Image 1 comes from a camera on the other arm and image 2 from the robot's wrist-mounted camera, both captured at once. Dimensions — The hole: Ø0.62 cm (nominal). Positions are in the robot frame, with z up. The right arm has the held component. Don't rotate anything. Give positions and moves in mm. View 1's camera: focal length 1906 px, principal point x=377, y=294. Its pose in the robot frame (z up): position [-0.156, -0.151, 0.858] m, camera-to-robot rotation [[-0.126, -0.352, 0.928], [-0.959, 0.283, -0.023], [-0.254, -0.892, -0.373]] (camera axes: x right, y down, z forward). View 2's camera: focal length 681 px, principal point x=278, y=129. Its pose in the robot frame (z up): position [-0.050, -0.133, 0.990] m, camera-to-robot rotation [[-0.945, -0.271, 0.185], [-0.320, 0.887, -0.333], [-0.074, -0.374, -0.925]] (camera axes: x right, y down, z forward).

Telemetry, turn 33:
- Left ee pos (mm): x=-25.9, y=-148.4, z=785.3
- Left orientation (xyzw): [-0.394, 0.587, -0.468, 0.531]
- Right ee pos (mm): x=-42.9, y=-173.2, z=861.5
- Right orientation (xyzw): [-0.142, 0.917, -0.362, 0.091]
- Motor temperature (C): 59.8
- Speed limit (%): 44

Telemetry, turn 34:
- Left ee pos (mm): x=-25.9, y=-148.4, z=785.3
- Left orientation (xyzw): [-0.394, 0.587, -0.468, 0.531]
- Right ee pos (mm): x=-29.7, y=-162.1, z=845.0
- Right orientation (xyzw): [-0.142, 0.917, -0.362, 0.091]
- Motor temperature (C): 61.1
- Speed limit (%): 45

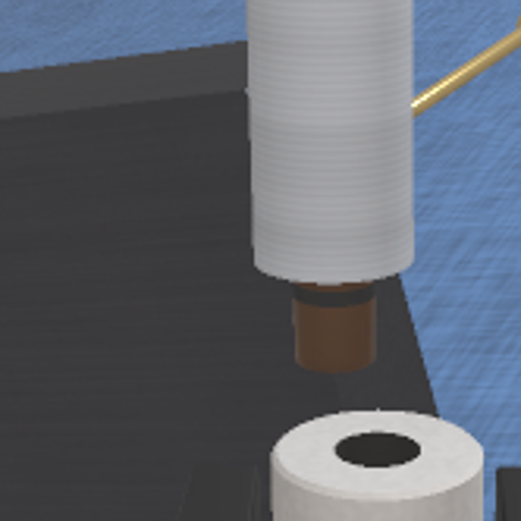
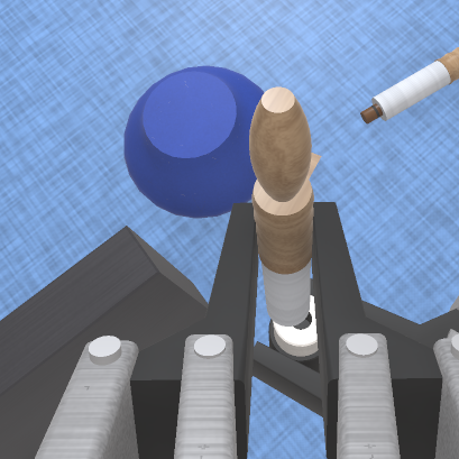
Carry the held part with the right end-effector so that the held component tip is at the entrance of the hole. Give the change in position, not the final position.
x=-2.7, y=-1.1, z=-6.4
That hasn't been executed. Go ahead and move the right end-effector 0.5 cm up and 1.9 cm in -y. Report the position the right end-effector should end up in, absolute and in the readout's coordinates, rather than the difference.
x=-29.7, y=-181.1, z=850.0
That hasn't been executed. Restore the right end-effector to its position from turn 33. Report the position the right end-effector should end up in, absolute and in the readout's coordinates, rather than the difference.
x=-42.9, y=-173.2, z=861.5
